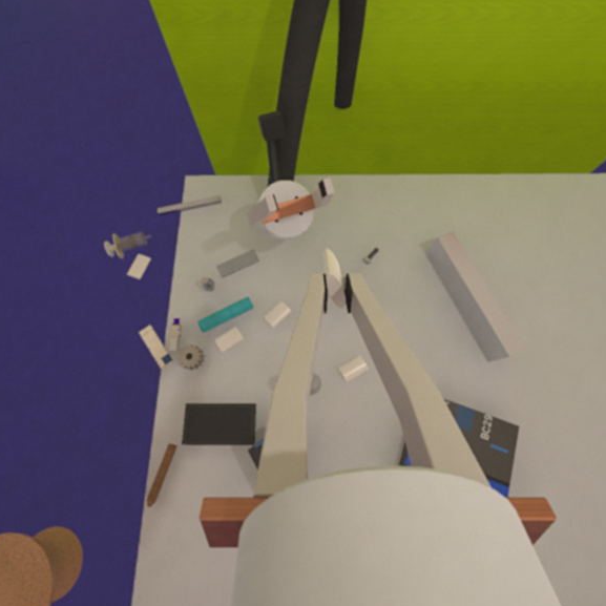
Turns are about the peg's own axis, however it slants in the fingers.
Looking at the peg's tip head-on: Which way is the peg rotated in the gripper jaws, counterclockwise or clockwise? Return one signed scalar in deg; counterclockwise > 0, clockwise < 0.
-22
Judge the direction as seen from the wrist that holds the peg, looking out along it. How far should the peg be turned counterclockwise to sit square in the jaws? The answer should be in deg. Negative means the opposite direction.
-22
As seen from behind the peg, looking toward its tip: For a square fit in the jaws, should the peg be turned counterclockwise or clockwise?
Clockwise
